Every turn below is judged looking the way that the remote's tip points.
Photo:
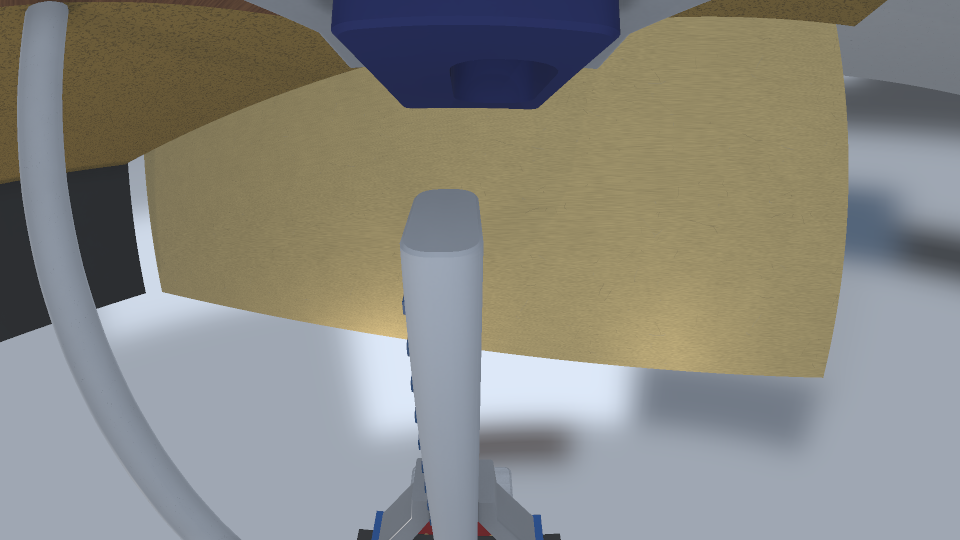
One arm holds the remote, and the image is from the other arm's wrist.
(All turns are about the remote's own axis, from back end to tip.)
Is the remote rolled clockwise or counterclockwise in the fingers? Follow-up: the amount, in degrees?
Clockwise, 2°

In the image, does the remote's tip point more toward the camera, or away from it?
Toward
